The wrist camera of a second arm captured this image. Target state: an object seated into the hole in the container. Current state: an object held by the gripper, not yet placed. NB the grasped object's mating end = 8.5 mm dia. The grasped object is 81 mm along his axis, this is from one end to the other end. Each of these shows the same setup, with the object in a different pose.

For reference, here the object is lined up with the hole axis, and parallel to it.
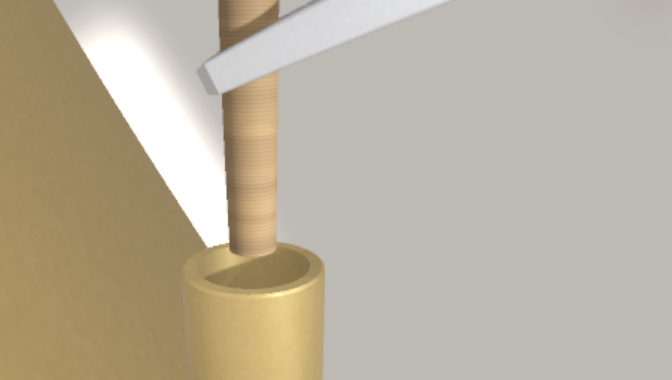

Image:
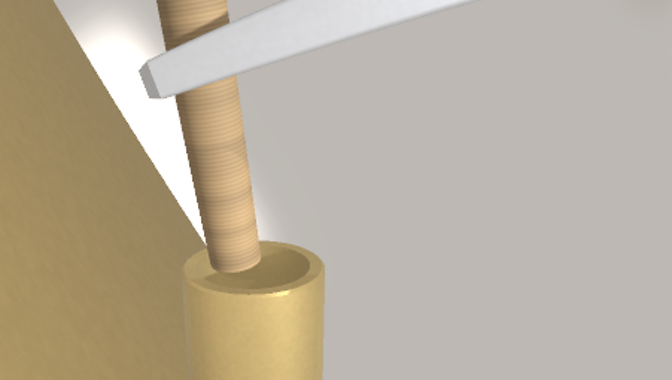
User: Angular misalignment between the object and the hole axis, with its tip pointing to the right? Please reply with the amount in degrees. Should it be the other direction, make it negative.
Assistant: 7
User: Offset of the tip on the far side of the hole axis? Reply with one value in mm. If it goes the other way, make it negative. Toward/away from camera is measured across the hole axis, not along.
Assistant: -8.6
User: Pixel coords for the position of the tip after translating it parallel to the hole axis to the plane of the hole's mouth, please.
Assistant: (236, 290)
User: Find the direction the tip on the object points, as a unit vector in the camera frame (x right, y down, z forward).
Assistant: [0.13, 0.92, 0.37]
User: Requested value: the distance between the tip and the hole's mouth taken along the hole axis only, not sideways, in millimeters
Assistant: 4.4

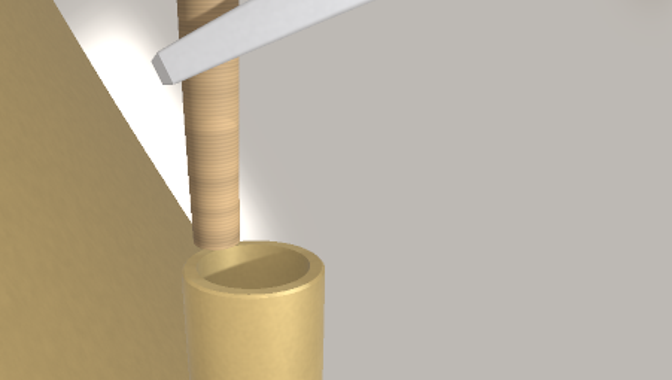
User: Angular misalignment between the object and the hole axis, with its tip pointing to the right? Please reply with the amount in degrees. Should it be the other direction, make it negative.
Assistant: 0
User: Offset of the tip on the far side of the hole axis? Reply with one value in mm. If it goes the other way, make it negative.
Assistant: 0.5
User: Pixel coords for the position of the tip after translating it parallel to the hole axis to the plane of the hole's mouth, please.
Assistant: (217, 264)
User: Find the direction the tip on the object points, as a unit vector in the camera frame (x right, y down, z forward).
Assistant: [0.01, 0.94, 0.35]
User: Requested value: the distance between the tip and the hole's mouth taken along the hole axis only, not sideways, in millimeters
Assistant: 3.9

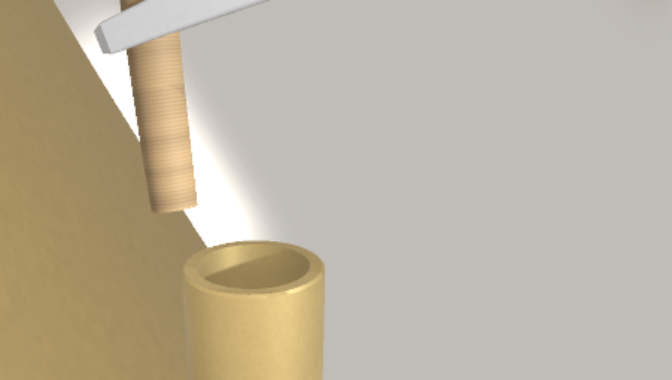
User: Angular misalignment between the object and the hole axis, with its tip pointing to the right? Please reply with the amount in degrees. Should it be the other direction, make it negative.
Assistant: 6
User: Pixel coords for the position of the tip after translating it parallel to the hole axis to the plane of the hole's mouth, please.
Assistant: (178, 265)
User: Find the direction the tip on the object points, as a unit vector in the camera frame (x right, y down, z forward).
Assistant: [0.12, 0.98, 0.15]
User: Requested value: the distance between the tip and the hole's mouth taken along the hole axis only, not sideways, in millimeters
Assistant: 8.9

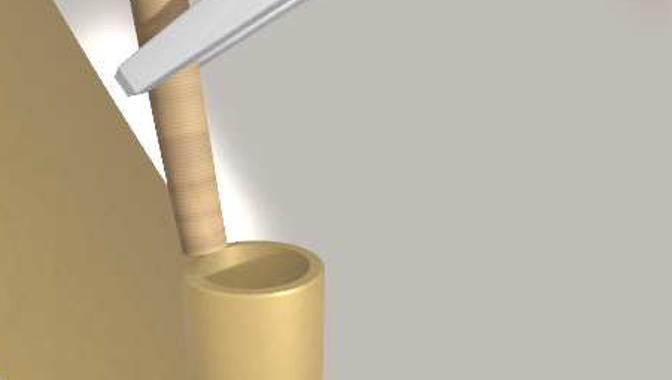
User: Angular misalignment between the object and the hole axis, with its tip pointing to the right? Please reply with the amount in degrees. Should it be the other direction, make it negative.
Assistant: 9
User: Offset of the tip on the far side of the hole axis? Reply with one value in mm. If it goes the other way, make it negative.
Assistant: 1.2
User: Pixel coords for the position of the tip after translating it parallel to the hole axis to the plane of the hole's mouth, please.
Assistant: (205, 263)
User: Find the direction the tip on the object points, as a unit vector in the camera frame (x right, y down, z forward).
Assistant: [0.17, 0.97, 0.17]
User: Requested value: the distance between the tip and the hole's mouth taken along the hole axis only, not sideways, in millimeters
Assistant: 2.4
